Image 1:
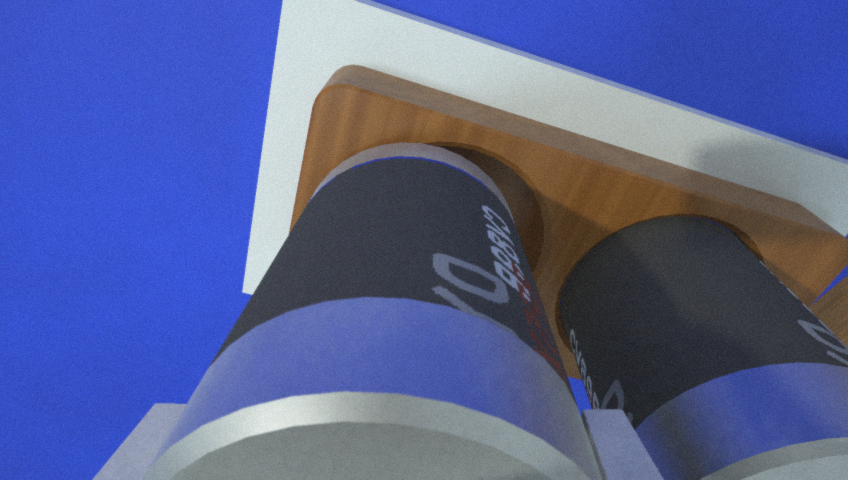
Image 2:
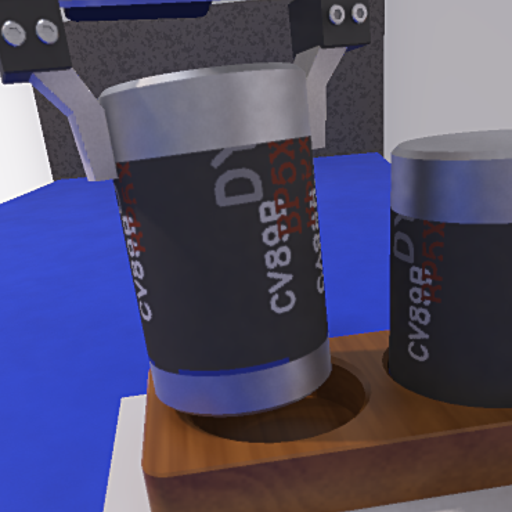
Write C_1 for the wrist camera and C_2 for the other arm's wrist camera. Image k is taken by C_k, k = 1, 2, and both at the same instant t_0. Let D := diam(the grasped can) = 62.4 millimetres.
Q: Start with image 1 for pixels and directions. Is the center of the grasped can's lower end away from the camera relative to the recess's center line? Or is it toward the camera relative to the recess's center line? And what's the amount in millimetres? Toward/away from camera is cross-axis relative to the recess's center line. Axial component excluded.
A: toward, 4 mm
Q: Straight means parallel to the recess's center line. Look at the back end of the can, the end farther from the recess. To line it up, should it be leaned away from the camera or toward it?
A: Away
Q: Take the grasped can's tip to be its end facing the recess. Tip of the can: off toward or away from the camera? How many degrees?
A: Away, 5°
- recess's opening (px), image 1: [442, 245]
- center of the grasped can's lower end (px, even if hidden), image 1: [409, 243]
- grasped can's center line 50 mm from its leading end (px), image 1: [398, 350]
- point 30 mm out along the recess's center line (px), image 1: [443, 306]
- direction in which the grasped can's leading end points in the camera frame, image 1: [0.02, -0.45, 0.89]
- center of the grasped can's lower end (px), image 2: [243, 378]
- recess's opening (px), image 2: [275, 389]
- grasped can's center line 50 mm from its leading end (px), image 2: [223, 238]
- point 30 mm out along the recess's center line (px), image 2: [268, 311]
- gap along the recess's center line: 6 mm
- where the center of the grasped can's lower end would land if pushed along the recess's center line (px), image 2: [245, 392]
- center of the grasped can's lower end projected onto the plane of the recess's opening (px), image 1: [409, 234]
